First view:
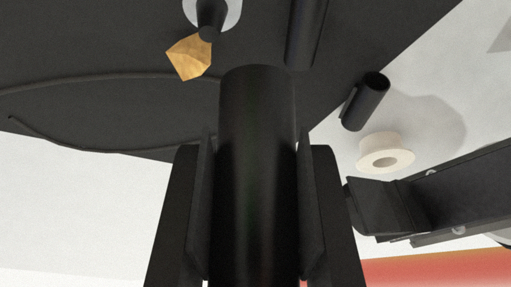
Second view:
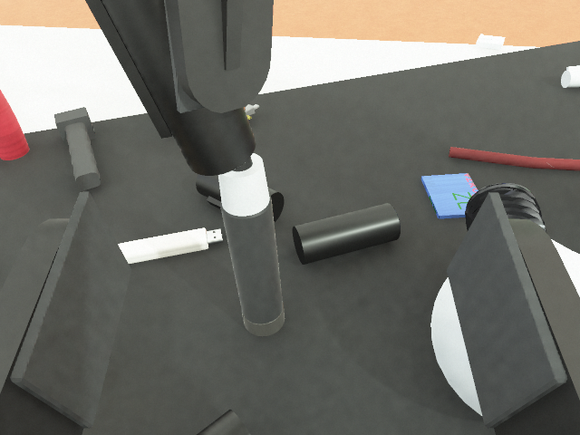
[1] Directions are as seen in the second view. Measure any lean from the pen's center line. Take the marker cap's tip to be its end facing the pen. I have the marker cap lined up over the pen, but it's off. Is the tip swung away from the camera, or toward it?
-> Away from the camera.
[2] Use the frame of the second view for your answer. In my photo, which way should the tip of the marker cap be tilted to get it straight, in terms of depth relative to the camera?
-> Toward the camera
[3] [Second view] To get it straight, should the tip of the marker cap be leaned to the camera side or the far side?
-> Lean it 5.0° to the camera side.
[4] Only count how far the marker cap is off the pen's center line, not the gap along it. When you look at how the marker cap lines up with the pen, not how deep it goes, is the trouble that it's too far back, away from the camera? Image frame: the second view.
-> No
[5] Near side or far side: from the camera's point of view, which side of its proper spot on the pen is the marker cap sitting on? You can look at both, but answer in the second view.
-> Near side
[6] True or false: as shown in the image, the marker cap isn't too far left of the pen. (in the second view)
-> False
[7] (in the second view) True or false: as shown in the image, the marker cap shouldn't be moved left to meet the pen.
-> True
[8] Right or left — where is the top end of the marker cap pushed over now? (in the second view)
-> It is pushed over to the left.
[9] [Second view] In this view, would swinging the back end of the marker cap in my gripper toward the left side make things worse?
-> Yes
